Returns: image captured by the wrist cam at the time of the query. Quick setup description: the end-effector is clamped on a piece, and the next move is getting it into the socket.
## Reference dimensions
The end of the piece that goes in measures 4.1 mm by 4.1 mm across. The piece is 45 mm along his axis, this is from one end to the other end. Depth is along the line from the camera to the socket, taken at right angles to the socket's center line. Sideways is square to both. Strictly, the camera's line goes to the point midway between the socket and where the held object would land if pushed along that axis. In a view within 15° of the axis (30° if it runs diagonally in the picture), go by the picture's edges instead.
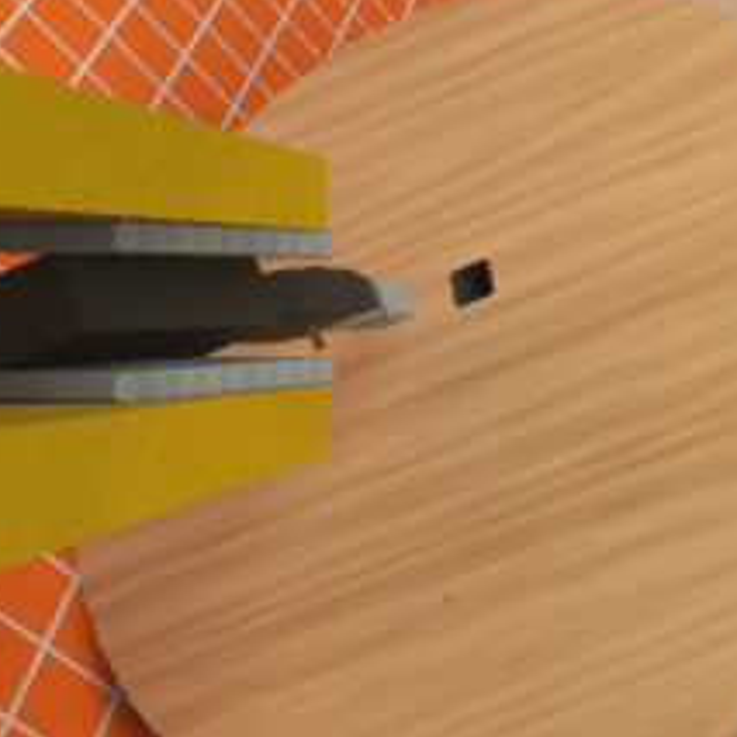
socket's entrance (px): (471, 283)
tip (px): (391, 303)
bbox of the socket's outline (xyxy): [448, 257, 495, 309]
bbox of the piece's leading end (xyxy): [364, 276, 418, 330]
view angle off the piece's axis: 30.9°
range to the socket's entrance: 18.3 cm
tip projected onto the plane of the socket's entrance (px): (409, 311)
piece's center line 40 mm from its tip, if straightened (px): (33, 145)
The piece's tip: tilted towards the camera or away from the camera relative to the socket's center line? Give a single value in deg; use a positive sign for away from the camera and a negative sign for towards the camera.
14.3
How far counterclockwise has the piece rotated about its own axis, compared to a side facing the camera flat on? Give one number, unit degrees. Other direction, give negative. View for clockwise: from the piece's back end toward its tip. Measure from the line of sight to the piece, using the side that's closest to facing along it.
21.4
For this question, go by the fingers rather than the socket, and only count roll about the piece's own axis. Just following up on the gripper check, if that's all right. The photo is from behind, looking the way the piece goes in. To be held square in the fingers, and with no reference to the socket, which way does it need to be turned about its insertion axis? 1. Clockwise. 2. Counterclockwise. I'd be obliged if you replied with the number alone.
1
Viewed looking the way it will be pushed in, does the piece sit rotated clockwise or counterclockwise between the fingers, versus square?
counterclockwise
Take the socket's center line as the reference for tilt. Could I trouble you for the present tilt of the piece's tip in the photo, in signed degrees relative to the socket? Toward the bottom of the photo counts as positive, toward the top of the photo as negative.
-13.9°
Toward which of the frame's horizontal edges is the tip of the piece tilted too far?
Toward the top edge
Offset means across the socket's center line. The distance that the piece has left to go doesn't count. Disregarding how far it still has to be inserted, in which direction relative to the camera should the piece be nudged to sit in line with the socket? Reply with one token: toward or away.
toward
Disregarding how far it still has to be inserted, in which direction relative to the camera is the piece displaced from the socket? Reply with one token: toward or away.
away
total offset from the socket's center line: 7.0 mm
